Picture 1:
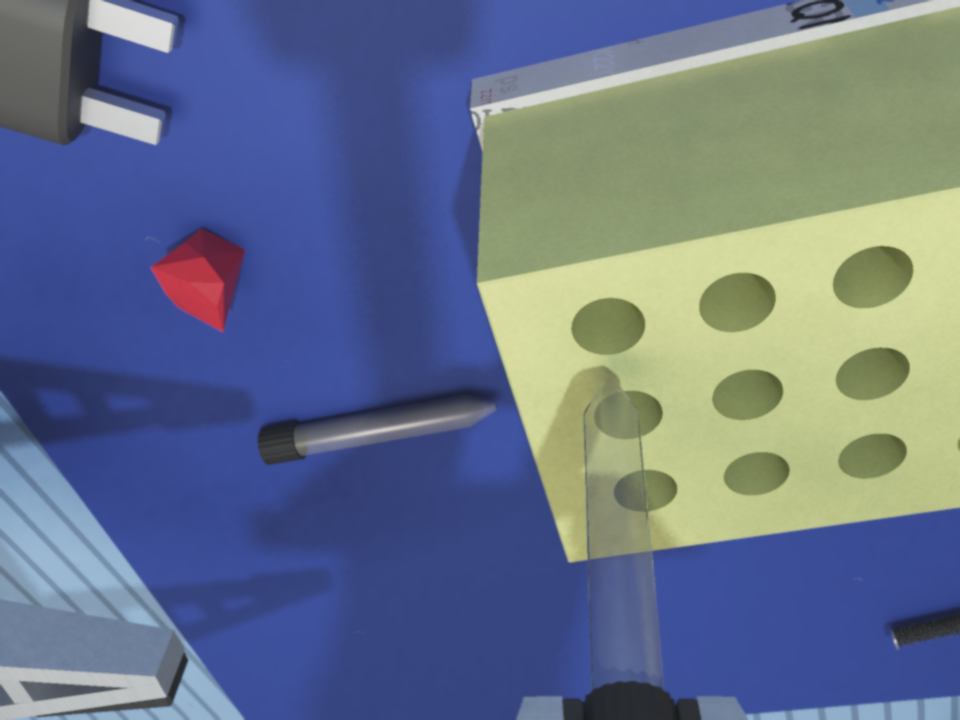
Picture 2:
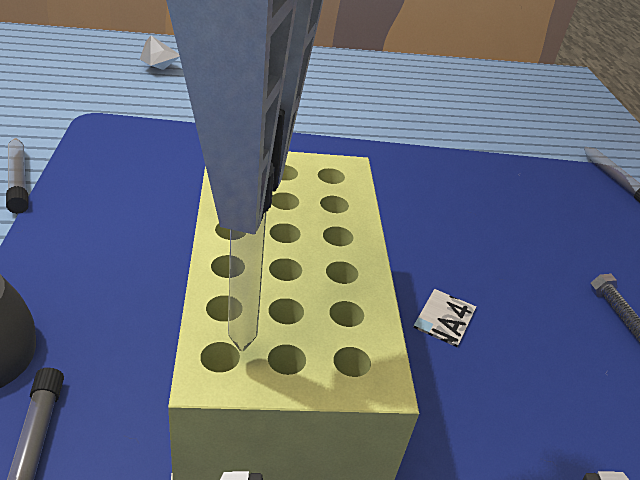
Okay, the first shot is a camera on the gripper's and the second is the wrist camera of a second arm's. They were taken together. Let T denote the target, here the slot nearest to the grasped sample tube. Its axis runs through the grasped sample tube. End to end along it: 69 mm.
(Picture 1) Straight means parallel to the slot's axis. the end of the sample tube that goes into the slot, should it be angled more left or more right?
left

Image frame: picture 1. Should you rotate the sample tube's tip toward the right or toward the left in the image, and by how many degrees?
Toward the left, 2.1°

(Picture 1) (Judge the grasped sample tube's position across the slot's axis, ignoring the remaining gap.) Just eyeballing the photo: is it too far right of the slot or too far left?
It's too far left.

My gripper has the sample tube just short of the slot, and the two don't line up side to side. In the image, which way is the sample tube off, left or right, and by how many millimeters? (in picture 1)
Left, 0.9 mm

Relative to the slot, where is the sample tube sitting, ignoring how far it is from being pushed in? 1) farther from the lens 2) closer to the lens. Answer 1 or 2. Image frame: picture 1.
1

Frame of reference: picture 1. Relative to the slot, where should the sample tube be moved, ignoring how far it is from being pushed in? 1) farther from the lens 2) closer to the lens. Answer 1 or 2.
2
